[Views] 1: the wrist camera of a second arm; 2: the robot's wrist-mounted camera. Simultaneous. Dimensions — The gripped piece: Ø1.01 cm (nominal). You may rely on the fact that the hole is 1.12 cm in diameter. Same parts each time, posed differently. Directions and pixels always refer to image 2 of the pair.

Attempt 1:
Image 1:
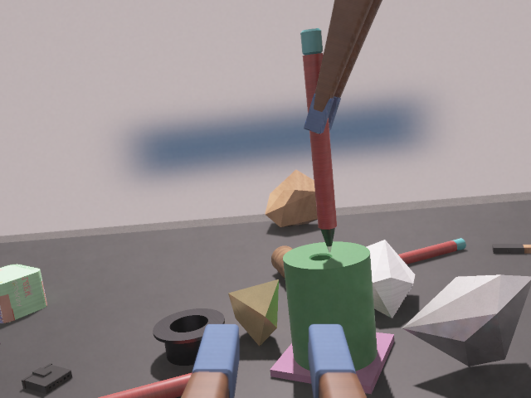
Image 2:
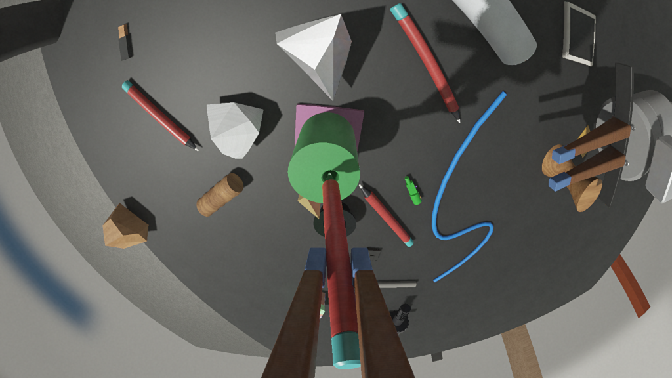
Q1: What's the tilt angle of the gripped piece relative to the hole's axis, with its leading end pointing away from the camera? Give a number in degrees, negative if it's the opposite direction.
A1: 2
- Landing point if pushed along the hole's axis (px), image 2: [329, 171]

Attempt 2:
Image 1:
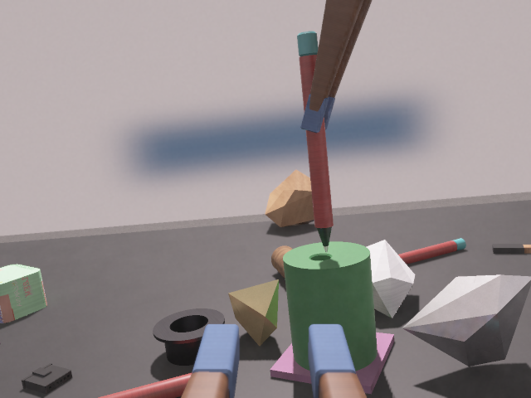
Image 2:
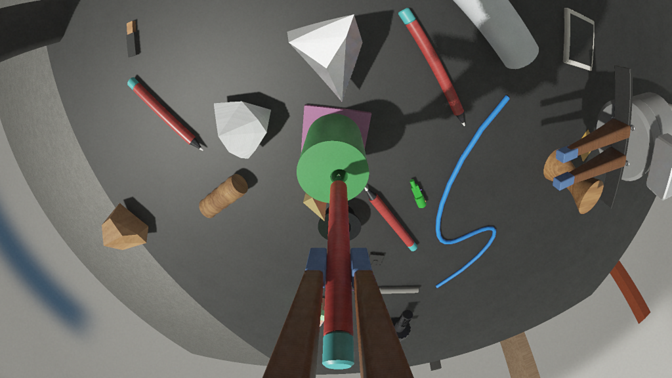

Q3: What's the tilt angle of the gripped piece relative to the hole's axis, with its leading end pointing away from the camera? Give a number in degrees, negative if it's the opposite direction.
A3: 0
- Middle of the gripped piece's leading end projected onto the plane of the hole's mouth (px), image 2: [338, 172]
